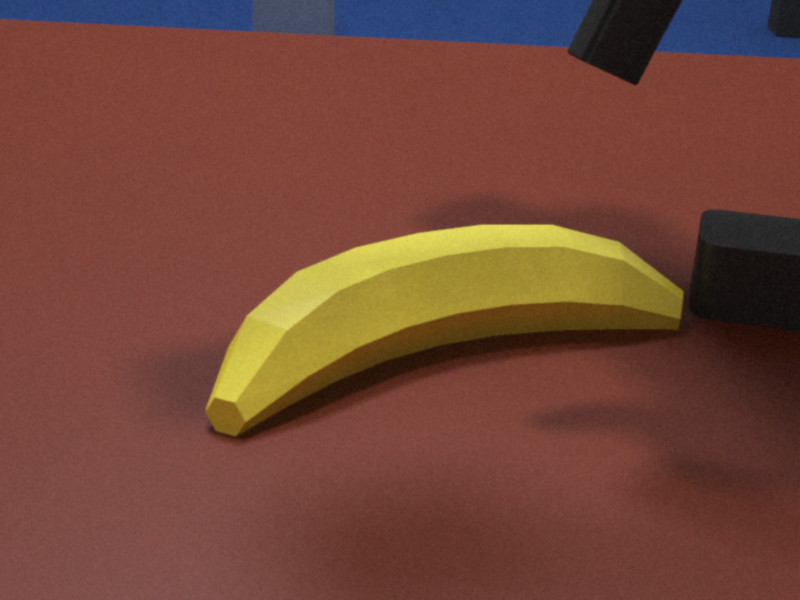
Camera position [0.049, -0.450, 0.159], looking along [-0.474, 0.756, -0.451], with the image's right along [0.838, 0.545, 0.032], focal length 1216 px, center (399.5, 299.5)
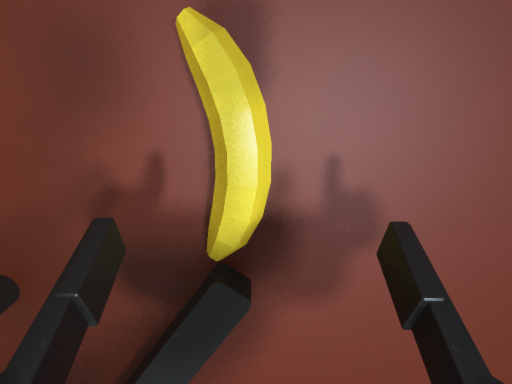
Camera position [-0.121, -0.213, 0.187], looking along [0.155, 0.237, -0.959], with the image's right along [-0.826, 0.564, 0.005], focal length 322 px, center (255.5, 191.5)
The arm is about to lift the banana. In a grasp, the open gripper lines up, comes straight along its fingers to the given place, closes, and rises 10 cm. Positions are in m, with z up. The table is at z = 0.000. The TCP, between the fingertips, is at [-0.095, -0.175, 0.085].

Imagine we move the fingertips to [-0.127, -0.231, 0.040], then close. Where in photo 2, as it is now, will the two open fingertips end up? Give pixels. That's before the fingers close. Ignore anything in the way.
[134, 49] and [348, 53]

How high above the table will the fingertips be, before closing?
0.040 m

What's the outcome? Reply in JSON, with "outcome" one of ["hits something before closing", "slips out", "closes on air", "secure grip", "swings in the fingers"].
{"outcome": "closes on air"}

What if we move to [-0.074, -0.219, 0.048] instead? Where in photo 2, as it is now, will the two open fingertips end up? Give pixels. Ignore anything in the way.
[51, 148] and [260, 152]

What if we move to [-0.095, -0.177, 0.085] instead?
[118, 231] and [380, 235]

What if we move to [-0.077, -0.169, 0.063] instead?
[121, 245] and [333, 248]

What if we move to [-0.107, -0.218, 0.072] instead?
[80, 106] and [341, 111]

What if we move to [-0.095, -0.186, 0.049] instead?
[137, 183] and [340, 186]

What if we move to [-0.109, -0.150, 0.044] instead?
[213, 224] and [400, 227]

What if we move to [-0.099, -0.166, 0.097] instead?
[136, 265] and [421, 269]

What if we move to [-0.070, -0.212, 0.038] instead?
[68, 161] and [261, 164]
